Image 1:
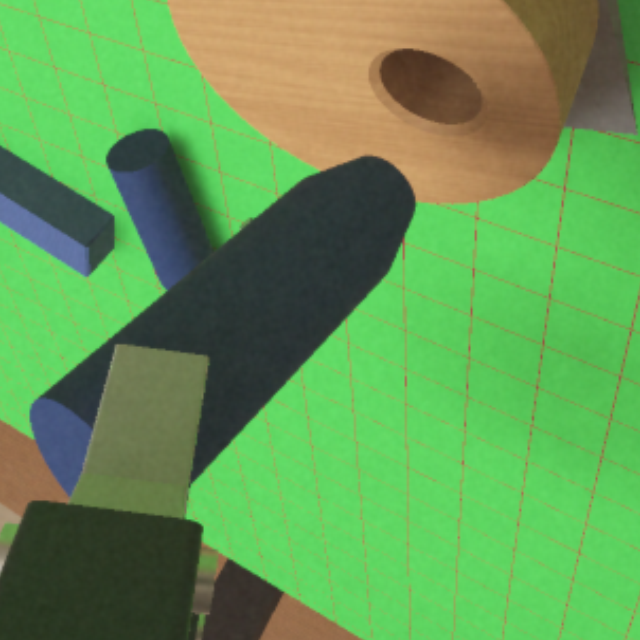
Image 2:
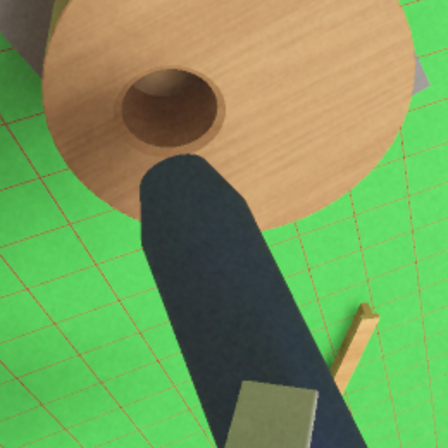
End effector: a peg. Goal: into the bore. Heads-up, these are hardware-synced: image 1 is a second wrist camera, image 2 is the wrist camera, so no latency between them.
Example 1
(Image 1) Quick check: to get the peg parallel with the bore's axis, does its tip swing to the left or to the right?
Left
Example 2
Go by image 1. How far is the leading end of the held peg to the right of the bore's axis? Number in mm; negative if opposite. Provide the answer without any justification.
0.4
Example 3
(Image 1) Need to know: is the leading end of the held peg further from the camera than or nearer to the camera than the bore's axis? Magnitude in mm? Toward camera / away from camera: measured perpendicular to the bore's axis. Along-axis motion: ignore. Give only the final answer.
Nearer, 0.8 mm
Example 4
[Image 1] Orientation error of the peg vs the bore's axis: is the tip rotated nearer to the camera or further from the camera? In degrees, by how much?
Further, 14°
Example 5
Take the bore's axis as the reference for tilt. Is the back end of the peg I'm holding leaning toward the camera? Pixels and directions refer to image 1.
Yes.
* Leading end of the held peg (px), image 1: (381, 190)
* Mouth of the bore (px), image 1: (426, 93)
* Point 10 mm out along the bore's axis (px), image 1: (406, 134)
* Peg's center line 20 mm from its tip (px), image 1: (310, 257)
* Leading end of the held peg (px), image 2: (175, 178)
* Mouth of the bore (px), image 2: (171, 113)
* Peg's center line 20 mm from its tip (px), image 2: (210, 259)
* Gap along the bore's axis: 23.0 mm
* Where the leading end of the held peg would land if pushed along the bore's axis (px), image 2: (168, 116)
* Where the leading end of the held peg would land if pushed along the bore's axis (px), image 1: (429, 92)
